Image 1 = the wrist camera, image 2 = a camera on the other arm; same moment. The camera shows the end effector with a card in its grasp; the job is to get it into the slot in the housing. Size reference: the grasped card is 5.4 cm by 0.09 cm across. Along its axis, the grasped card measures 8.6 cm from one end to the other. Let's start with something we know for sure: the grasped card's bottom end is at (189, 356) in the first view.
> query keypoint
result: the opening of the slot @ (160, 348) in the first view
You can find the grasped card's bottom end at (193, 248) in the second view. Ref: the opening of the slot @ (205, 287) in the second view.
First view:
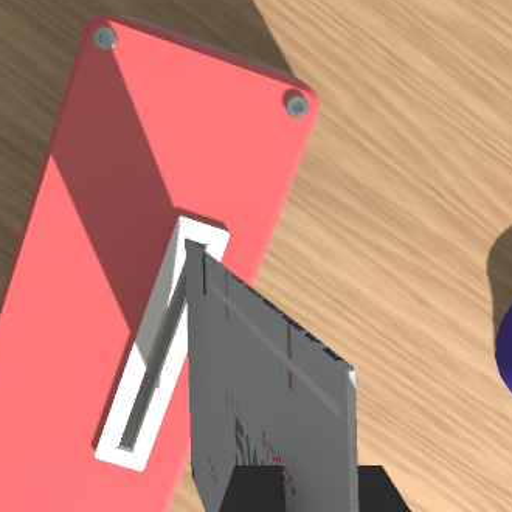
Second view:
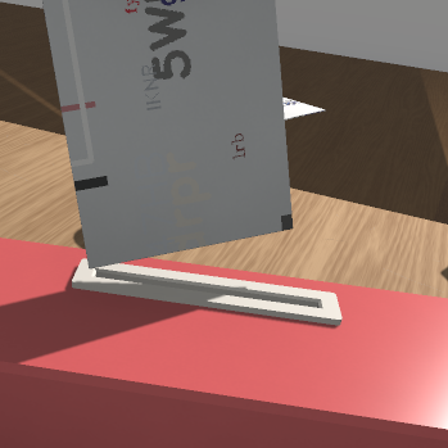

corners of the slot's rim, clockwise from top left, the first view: (191, 240), (204, 245), (130, 450), (118, 446)
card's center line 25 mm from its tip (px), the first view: (214, 399)
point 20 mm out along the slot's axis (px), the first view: (149, 397)
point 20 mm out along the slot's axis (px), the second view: (216, 215)
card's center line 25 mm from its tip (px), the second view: (180, 150)
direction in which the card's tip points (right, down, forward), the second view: [0.15, 0.95, 0.28]
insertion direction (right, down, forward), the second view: [-0.08, 0.87, 0.48]
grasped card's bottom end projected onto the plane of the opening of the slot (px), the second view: (189, 272)
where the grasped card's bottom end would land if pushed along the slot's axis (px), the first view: (191, 340)
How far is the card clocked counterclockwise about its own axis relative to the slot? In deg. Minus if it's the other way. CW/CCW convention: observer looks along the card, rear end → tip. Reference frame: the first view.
19.8
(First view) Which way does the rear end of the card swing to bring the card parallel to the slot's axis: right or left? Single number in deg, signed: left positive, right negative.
12.4
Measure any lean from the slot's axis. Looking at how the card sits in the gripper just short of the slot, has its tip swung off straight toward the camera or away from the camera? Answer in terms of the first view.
Its tip has swung 12.6° away from the camera.
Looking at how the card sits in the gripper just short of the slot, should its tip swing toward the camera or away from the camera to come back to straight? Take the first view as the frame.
Its tip should swing 12.6° toward the camera.
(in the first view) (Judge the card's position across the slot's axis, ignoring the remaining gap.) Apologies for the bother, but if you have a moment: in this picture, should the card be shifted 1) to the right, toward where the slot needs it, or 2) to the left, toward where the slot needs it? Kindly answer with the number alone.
2
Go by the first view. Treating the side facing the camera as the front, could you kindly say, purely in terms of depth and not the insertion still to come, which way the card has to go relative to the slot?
Toward the back
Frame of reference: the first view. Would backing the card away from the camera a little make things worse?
No
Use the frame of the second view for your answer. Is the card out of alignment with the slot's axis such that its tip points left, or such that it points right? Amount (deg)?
14.5 degrees right
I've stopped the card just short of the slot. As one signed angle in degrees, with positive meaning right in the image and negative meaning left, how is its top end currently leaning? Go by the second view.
-14.5°
